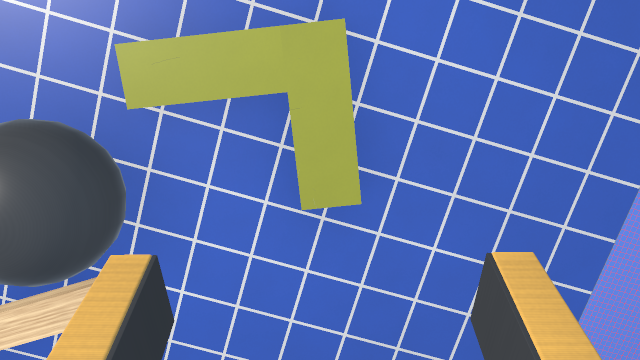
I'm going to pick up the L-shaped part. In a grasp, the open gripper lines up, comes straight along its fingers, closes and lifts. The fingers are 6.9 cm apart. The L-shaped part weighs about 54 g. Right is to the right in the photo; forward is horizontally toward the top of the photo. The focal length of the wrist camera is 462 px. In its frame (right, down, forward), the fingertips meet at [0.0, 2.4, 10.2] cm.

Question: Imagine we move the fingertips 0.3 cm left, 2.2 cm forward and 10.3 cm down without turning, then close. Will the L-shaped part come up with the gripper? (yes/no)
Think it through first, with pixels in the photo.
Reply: Open fingertips: [233, 133] and [394, 132]
Their height above the table: 1.1 cm
Way in: clear.
The fingers overlap it by 0.9 cm from their tips.
Width at the pads: 2.6 cm
Once gripped, the pads press on it head-on.
Weight: about 54 g
Center of mass: [269, 94]
The pads can hold that.
Answer: yes
